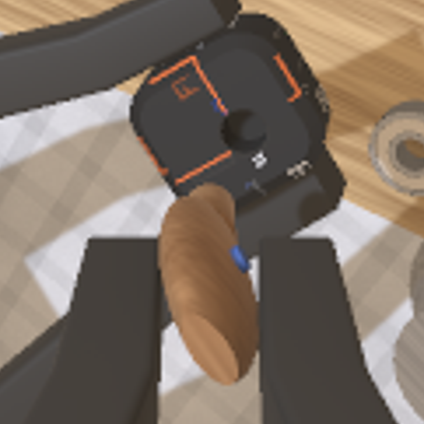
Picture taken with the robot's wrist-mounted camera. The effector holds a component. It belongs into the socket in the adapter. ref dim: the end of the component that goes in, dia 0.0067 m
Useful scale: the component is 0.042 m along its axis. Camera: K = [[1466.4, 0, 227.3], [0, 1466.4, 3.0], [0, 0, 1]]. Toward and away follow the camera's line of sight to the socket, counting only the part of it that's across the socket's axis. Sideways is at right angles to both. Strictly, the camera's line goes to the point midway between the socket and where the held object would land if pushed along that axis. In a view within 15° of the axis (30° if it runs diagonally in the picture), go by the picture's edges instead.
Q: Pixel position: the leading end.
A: (209,206)
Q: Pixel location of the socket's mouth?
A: (243,132)
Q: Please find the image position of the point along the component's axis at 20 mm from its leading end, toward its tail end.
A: (209,267)
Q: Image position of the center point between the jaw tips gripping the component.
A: (210,279)
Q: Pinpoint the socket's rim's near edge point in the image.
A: (251,112)
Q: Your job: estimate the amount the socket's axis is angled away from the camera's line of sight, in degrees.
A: 19.0 degrees
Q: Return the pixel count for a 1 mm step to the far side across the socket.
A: 6.2
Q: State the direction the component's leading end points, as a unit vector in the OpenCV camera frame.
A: [-0.01, -0.23, 0.97]
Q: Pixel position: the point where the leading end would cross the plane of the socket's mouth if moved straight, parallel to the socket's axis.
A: (237,140)
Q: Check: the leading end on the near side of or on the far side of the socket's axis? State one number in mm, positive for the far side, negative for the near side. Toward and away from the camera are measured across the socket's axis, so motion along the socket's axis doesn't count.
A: 1.6
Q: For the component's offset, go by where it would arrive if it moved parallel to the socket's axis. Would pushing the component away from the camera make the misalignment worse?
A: Yes
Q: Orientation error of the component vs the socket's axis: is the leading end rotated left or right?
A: Left
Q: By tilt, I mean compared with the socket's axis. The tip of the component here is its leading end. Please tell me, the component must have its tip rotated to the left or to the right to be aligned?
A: To the right.
